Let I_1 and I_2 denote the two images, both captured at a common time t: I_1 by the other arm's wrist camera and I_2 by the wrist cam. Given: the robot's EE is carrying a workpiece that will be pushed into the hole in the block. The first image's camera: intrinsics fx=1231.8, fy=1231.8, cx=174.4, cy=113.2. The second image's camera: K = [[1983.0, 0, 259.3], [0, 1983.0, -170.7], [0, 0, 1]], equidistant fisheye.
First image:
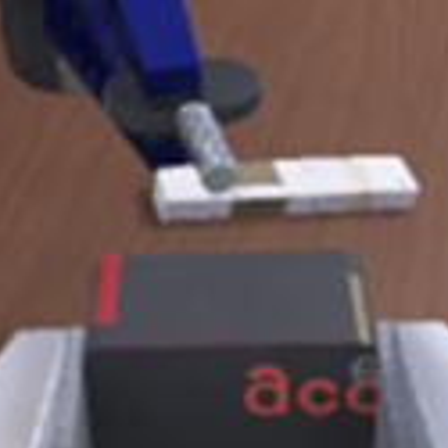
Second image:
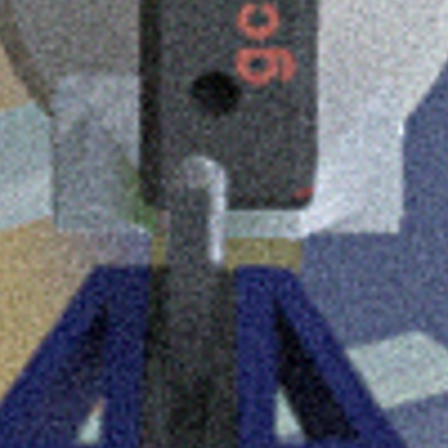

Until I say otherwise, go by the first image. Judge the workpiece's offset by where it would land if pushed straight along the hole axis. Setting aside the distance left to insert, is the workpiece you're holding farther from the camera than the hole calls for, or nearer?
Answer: Farther
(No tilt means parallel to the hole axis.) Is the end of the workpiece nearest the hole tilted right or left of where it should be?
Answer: right
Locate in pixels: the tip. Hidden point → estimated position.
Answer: (220, 179)
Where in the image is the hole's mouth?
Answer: (229, 322)
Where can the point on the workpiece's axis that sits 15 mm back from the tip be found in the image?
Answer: (195, 121)
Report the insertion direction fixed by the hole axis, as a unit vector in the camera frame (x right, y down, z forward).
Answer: [-0.02, 0.50, -0.87]
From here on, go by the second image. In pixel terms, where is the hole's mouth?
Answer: (215, 94)
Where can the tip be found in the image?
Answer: (198, 181)
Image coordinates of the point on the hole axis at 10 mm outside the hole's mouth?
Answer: (215, 119)
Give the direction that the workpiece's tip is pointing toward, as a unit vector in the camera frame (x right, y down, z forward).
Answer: [-0.01, -0.32, 0.95]
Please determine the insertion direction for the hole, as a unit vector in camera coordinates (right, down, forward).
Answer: [-0.02, -0.11, 0.99]
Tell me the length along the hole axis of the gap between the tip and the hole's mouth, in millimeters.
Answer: 29.3 mm
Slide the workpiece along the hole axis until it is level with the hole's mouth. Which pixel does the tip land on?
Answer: (201, 100)
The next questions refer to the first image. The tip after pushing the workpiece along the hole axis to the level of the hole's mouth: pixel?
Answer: (223, 332)
